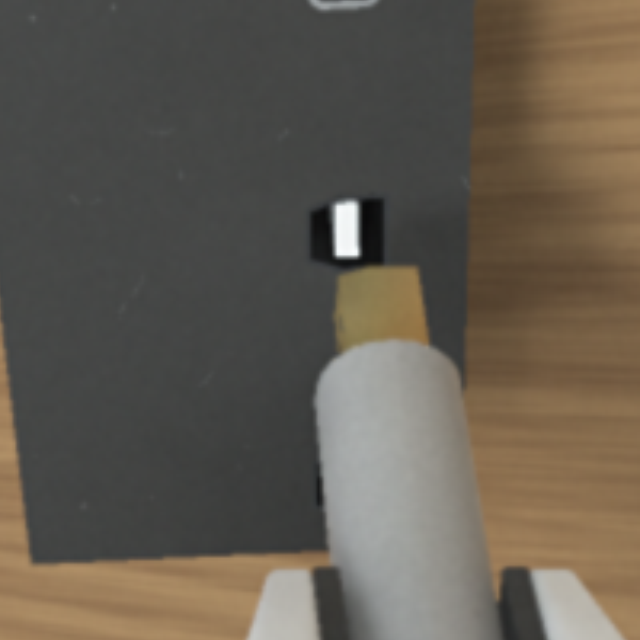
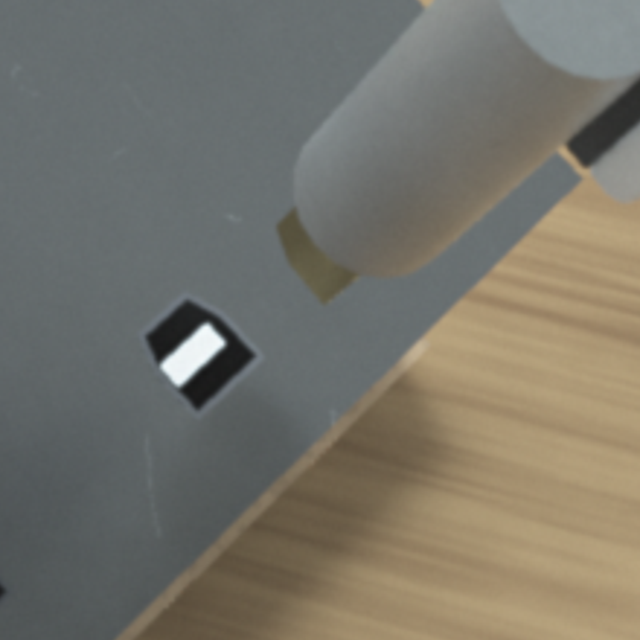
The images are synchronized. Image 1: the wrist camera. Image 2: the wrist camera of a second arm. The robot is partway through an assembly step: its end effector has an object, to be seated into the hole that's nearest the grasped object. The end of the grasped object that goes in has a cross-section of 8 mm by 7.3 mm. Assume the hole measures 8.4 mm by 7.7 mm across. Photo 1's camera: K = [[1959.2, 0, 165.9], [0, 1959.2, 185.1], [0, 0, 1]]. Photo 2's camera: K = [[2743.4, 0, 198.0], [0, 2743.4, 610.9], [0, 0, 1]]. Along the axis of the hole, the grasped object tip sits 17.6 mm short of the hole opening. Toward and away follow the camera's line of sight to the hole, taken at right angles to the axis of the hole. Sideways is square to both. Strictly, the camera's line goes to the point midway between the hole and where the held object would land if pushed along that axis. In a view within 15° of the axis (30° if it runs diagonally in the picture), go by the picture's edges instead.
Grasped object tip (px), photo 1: (374, 294)
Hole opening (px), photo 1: (347, 234)
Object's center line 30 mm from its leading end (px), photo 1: (408, 552)
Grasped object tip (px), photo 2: (328, 242)
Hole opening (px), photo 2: (196, 350)
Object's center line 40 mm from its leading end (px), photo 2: (522, 49)
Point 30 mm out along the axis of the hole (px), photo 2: (358, 189)
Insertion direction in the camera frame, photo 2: [-0.41, 0.32, 0.86]
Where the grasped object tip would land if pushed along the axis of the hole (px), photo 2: (236, 332)
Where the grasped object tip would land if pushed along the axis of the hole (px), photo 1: (358, 198)
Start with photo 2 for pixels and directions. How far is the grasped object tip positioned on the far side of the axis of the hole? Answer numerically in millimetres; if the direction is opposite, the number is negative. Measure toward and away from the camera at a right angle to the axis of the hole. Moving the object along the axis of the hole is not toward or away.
4.3
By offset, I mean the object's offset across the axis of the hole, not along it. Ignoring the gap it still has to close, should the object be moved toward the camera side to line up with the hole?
Yes
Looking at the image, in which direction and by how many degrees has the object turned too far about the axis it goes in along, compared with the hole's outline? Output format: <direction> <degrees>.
clockwise 3.3
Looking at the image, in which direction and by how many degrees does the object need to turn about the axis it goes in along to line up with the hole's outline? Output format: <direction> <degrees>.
counterclockwise 3.3
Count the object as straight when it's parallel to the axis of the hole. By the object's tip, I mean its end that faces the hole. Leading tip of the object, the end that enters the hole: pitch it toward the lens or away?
Toward the lens
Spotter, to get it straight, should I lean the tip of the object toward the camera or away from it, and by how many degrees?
Toward the camera, 11.7°
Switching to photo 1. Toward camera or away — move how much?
4.1 mm away from the camera.
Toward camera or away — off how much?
4.1 mm toward the camera.
